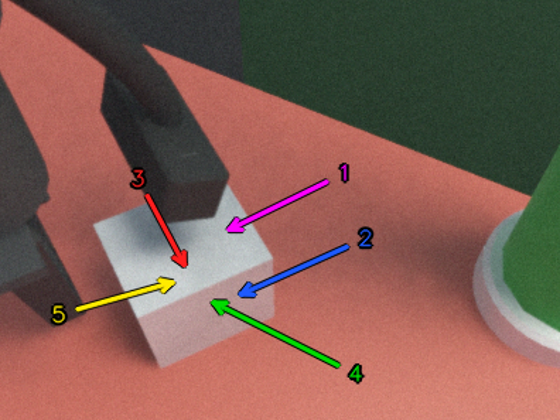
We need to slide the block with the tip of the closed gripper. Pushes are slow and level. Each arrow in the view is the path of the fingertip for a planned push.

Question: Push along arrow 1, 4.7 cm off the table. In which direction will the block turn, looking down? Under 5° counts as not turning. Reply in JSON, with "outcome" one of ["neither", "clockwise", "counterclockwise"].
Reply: {"outcome": "neither"}
